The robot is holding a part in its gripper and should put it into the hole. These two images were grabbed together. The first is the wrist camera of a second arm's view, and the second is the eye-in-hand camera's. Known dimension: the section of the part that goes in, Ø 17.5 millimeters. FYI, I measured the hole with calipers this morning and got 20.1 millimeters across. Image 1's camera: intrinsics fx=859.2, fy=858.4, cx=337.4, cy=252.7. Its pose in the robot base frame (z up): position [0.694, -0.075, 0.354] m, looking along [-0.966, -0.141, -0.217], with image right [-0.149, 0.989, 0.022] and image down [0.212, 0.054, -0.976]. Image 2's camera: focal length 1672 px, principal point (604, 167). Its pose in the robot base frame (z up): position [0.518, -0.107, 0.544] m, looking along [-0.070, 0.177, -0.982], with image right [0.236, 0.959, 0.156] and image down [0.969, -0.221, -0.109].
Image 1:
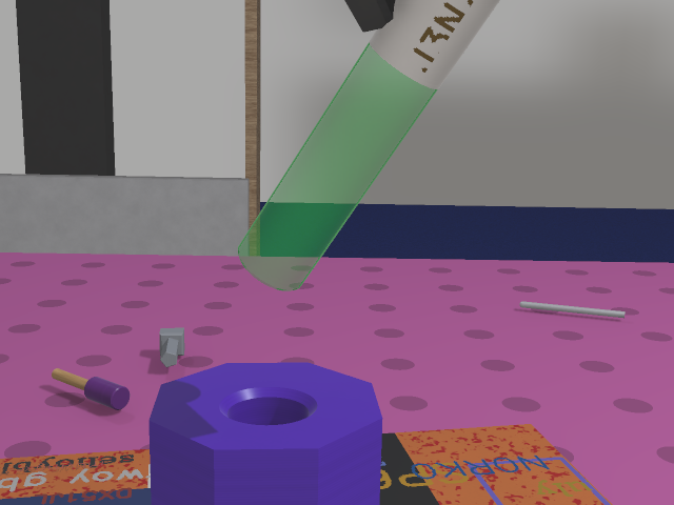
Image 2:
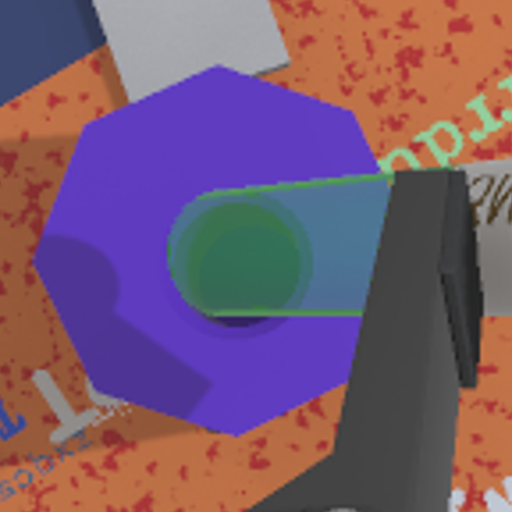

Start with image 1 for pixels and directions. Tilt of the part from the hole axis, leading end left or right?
left

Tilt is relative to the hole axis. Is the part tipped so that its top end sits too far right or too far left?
right

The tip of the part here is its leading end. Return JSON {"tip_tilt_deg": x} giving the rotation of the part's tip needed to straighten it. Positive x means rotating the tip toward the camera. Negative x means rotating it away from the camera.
{"tip_tilt_deg": 18}

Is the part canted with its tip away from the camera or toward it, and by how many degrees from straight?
Tip away from the camera, 18°

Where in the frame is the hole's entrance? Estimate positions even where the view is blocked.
(268, 405)

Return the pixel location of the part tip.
(268, 268)

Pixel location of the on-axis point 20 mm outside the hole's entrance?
(268, 327)

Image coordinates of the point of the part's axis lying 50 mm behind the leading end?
(384, 94)

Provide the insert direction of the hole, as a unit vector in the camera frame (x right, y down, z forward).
[-0.02, 0.98, 0.22]

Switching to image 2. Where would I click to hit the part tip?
(221, 253)

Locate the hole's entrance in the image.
(236, 264)

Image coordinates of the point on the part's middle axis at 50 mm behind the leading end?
(440, 241)

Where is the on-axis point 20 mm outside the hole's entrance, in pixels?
(228, 256)

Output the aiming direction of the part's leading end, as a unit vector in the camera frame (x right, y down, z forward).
[-0.68, 0.07, 0.73]

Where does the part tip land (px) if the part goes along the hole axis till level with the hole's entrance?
(236, 266)

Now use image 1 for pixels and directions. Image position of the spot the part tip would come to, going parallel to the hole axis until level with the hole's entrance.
(267, 405)
